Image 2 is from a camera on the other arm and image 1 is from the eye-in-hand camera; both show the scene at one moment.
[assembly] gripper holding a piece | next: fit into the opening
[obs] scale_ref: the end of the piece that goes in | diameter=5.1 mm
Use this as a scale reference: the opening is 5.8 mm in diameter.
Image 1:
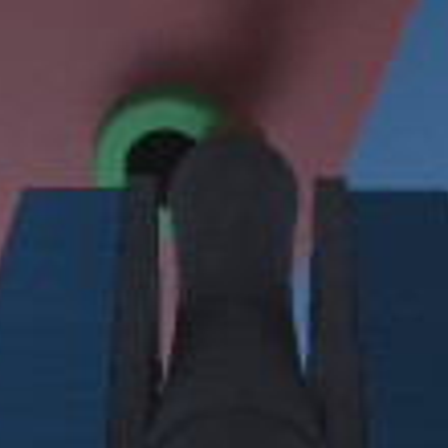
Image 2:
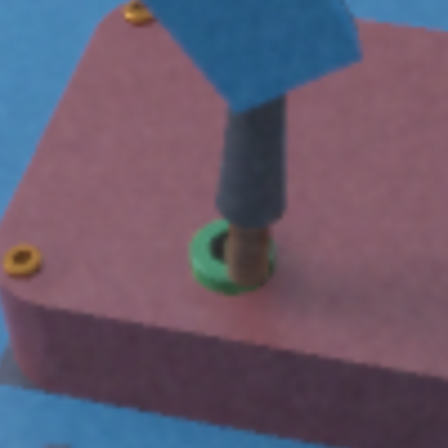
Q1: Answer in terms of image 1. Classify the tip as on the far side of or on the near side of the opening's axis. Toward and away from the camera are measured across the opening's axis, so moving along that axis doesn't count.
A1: near side

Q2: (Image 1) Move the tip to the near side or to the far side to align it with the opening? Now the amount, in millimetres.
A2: 1.5 mm to the far side

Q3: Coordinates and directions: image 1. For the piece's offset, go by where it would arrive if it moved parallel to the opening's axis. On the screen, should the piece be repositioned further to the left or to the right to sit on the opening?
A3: It should be repositioned further to the left.

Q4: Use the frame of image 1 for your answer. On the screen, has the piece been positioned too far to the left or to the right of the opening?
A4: It has been positioned too far to the right.

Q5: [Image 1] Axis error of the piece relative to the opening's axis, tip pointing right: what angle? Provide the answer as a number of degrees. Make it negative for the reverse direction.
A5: 0

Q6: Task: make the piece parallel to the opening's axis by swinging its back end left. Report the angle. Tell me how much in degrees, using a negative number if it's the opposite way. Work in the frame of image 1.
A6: 0

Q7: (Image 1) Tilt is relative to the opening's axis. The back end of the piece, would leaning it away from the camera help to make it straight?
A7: Yes
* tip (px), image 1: (233, 152)
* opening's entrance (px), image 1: (165, 168)
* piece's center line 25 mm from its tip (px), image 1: (234, 263)
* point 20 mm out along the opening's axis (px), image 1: (155, 286)
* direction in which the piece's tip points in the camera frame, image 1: [0.00, -0.15, 0.99]
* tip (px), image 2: (247, 271)
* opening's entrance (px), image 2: (232, 246)
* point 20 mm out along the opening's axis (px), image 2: (221, 127)
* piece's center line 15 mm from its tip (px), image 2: (252, 182)
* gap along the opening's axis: 0.4 mm
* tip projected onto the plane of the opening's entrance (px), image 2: (247, 273)
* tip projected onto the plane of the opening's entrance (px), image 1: (233, 150)

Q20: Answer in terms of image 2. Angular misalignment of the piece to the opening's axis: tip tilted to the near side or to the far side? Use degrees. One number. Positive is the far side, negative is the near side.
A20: 0

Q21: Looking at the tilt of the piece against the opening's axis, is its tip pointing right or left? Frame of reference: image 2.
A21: left
